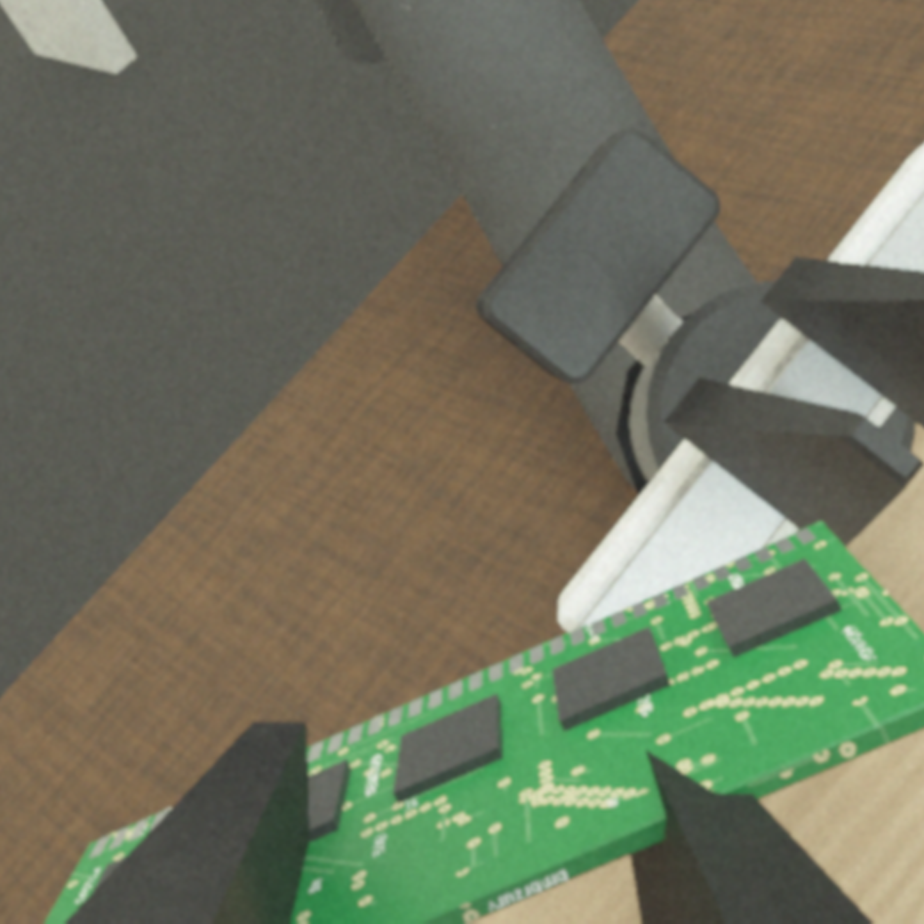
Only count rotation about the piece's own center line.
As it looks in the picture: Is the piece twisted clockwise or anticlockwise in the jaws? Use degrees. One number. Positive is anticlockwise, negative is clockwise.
25
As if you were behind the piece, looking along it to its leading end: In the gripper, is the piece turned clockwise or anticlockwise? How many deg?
anticlockwise, 25 degrees
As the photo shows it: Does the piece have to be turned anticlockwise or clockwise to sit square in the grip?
clockwise
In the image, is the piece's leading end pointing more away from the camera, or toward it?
away
